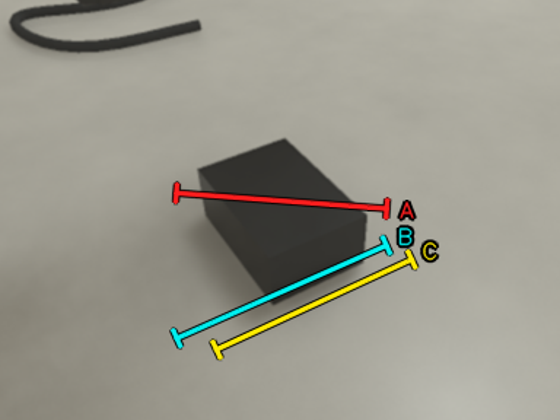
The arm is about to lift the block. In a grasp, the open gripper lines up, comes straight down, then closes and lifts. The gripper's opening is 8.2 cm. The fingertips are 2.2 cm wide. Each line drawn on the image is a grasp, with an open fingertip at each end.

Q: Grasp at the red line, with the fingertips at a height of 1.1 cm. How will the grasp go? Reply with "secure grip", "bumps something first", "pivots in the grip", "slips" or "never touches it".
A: secure grip
